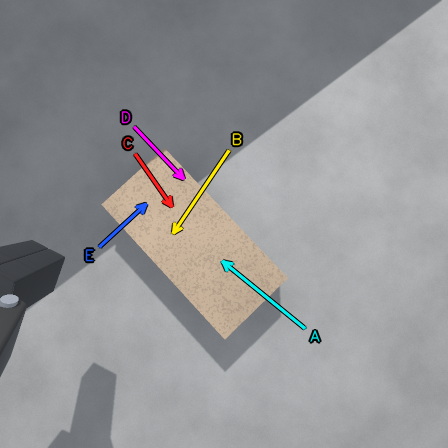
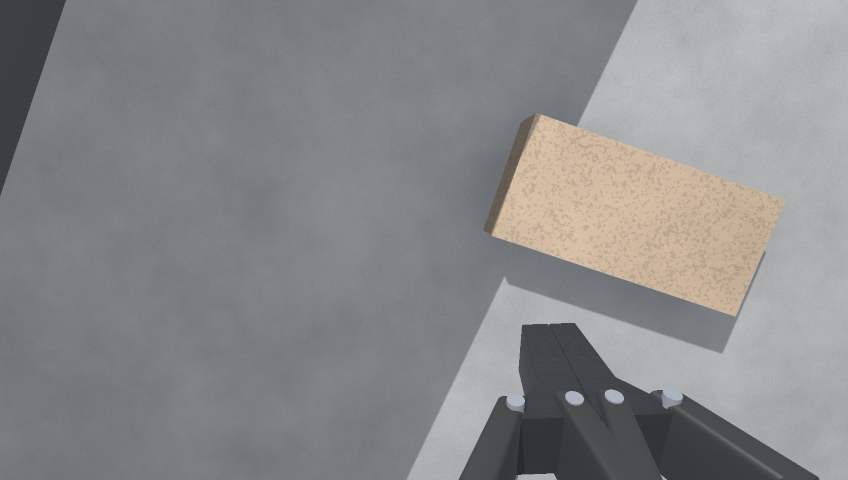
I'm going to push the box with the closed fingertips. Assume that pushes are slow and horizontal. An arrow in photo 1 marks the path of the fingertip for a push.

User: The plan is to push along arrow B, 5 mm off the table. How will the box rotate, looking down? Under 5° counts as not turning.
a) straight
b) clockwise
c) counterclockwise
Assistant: c
